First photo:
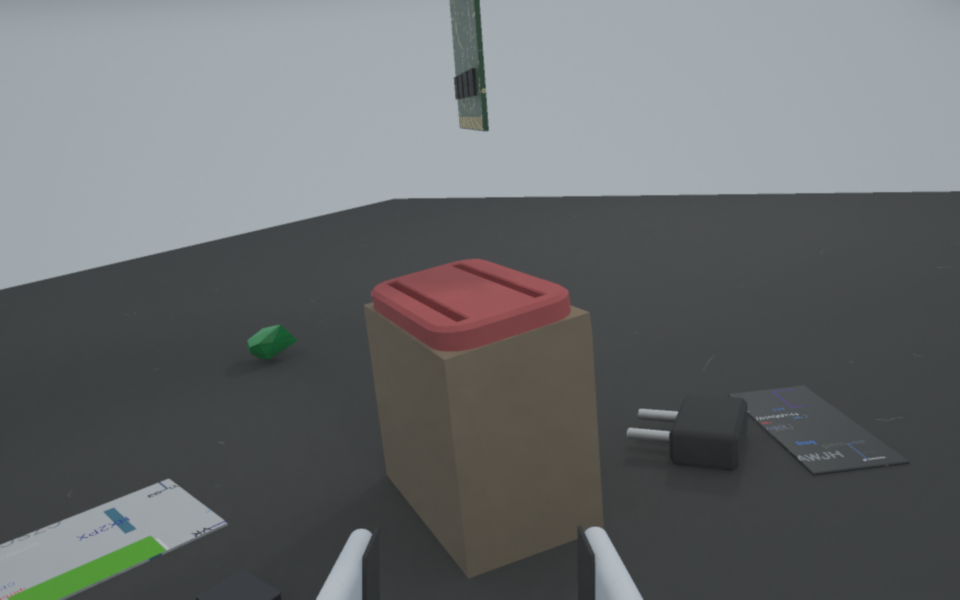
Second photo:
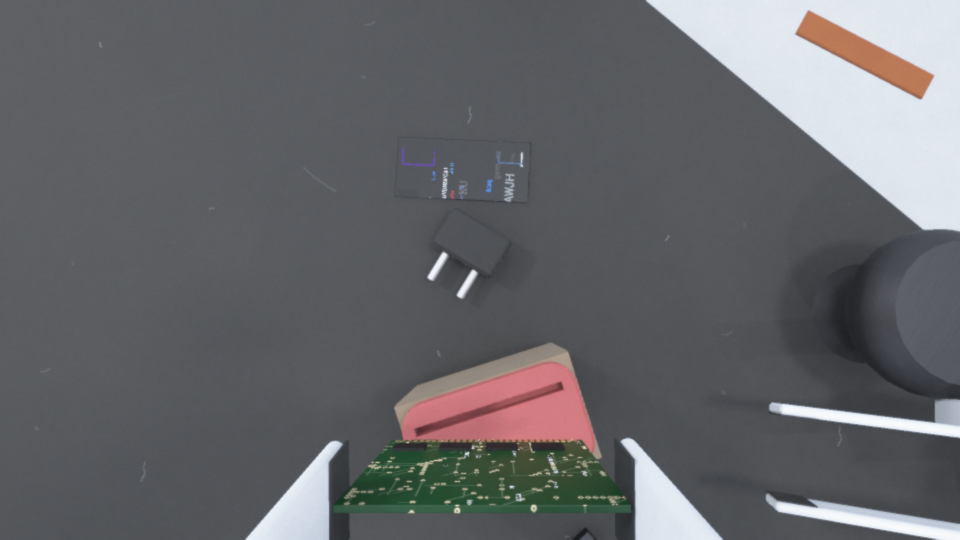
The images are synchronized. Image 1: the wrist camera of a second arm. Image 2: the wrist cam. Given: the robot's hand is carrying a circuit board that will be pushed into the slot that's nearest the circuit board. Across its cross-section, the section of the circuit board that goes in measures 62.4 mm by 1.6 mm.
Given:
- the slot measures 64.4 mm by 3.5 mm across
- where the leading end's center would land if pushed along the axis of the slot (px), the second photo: (485, 405)
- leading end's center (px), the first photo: (472, 129)
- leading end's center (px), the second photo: (486, 441)
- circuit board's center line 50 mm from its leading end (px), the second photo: (483, 484)
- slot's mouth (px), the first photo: (493, 278)
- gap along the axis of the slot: 49.2 mm

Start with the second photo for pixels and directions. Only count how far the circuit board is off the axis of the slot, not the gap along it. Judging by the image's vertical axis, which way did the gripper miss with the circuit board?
Up

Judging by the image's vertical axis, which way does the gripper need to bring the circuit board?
Down

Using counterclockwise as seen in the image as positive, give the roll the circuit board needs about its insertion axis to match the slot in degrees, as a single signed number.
17

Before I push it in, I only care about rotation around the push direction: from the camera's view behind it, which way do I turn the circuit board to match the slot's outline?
Counterclockwise
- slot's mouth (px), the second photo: (489, 409)
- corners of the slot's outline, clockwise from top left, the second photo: (414, 429), (561, 382), (564, 390), (416, 437)

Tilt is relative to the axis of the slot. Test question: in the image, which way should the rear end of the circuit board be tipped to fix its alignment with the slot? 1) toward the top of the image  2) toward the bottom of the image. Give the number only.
2

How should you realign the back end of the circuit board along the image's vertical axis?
Tilt it down
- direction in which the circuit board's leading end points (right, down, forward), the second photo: [0.02, 0.10, 0.99]
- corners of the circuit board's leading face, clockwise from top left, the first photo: (459, 128), (464, 128), (488, 131), (482, 131)
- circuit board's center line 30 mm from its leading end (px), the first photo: (464, 30)
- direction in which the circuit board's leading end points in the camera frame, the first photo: [0.08, 0.97, 0.24]
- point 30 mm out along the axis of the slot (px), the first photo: (478, 190)
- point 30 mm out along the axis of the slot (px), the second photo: (490, 430)
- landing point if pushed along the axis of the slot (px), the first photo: (497, 276)

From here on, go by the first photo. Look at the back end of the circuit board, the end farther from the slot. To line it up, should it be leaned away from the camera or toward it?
Toward it

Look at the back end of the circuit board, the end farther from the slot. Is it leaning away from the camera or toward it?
Away
